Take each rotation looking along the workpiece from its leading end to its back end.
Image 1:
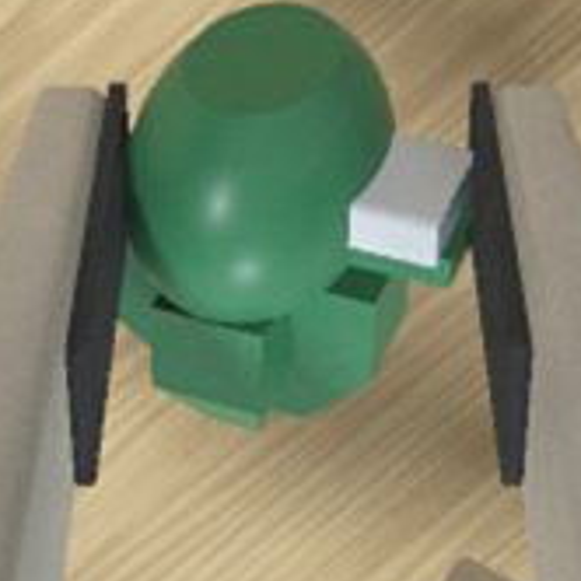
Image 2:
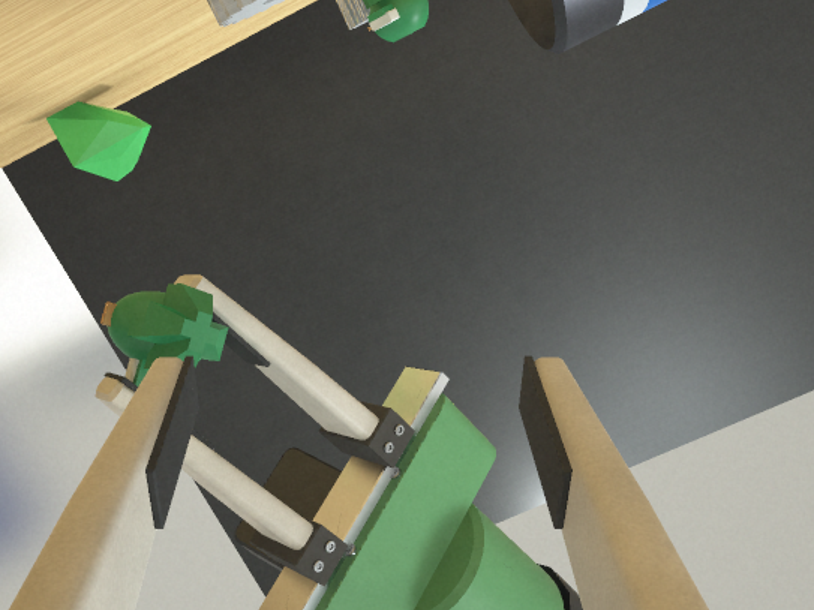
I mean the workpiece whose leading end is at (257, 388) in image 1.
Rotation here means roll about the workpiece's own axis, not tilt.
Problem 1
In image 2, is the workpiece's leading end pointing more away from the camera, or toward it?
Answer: toward
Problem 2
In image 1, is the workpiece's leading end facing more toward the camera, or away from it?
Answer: away
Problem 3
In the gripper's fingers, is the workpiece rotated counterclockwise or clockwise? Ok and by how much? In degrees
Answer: counterclockwise, 21 degrees
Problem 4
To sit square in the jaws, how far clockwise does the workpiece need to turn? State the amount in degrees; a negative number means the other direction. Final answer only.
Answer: 21
